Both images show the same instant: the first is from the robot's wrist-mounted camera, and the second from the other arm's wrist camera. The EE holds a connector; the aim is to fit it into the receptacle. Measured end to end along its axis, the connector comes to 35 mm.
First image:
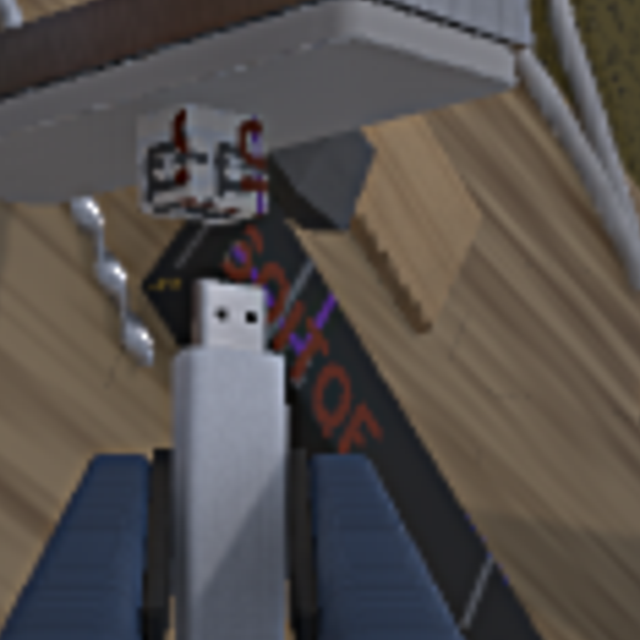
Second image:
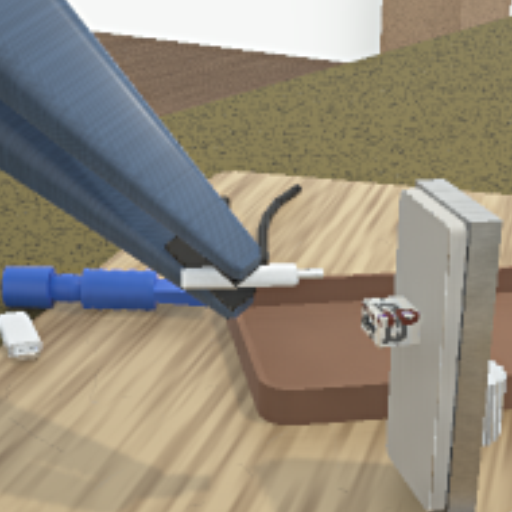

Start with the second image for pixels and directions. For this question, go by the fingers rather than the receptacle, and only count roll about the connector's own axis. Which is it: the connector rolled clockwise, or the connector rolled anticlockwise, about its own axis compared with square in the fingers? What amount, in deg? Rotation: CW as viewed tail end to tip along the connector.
31 degrees clockwise

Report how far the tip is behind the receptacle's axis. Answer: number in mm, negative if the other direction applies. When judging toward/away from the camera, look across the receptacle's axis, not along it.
4.9

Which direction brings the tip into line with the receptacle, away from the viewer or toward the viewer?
Toward

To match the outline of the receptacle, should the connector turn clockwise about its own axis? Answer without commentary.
Yes

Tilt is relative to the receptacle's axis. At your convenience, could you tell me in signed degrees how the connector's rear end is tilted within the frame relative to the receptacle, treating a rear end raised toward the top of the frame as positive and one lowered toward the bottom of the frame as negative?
+2°

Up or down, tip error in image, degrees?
Down 2°

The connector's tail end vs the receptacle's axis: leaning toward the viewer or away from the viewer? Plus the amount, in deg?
6 degrees away

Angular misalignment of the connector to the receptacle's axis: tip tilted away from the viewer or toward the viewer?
Toward

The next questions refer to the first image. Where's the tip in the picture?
(229, 285)

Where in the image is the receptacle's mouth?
(205, 213)

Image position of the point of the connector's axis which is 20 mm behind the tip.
(229, 488)

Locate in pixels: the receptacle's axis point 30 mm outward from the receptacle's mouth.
(224, 493)

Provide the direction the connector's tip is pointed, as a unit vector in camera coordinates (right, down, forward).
[0.00, -0.90, 0.43]

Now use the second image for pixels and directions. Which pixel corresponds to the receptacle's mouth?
(370, 323)

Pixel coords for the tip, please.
(321, 273)

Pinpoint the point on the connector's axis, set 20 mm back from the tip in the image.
(243, 276)

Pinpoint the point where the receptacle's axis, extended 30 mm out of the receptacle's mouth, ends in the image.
(254, 334)

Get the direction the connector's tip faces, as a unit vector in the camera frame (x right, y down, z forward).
[0.99, -0.04, 0.14]

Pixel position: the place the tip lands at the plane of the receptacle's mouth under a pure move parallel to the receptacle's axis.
(359, 270)

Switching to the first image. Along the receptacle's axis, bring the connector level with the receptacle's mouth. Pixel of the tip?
(222, 186)

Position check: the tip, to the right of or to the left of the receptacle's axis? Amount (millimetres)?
2.0 mm right
